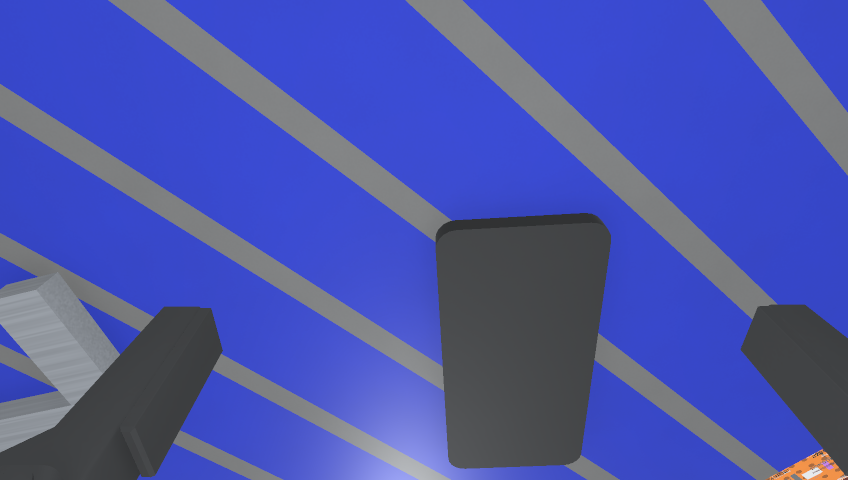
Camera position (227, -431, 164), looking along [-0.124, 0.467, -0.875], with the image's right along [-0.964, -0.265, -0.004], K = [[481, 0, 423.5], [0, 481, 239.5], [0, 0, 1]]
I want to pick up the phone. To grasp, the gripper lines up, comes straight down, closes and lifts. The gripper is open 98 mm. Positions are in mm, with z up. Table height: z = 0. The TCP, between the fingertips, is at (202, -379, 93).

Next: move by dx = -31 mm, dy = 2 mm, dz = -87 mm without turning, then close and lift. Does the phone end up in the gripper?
No.

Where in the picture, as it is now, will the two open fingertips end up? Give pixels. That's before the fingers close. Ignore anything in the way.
(398, 194) and (676, 193)

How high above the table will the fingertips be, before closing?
7 mm
